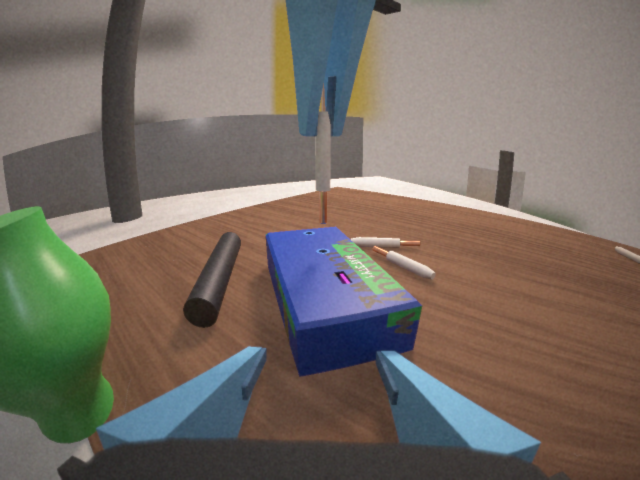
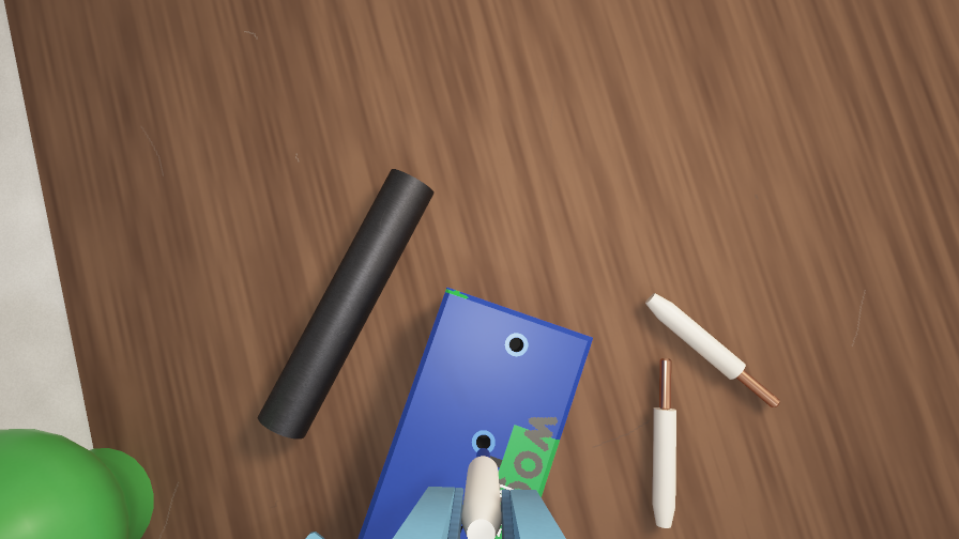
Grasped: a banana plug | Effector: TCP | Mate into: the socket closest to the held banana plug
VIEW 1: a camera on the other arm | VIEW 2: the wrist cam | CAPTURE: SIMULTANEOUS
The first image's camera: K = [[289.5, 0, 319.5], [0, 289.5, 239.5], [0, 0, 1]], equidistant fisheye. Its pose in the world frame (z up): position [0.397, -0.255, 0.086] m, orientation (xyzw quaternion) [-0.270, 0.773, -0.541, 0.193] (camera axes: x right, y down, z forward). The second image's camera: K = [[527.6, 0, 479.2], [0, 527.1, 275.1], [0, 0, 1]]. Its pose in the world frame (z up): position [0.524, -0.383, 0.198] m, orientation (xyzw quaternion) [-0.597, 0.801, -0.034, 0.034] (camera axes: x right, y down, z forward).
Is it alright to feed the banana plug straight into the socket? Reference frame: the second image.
Yes. It's lined up and straight, so slide it straight in.
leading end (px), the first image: [323, 223]
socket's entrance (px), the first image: [323, 251]
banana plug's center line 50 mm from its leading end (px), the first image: [322, 128]
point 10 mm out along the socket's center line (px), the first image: [323, 234]
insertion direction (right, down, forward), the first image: [0.01, 0.94, 0.34]
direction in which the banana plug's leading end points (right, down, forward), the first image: [0.01, 0.94, 0.34]
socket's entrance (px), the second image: [483, 442]
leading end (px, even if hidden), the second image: [483, 454]
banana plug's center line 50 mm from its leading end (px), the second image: [481, 517]
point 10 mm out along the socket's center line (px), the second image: [483, 449]
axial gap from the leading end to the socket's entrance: 16.1 mm
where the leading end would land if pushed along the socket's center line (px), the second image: [483, 442]
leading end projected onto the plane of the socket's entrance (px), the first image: [323, 251]
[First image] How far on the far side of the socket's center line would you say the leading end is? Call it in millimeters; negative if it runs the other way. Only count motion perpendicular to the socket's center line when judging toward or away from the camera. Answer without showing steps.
0.0
